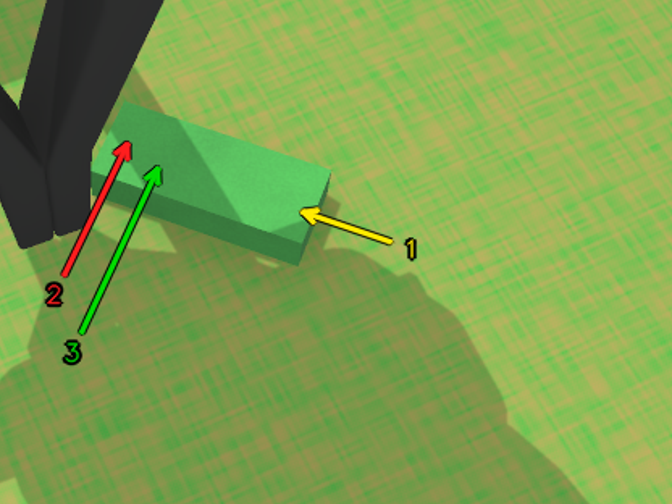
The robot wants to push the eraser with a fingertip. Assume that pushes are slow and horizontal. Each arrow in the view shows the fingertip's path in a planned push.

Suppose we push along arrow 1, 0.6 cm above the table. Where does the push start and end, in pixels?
From [390, 241] to [303, 212]

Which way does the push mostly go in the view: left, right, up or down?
left

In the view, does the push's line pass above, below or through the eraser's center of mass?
Through it

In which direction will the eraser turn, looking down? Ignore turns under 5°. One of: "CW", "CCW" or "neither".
neither
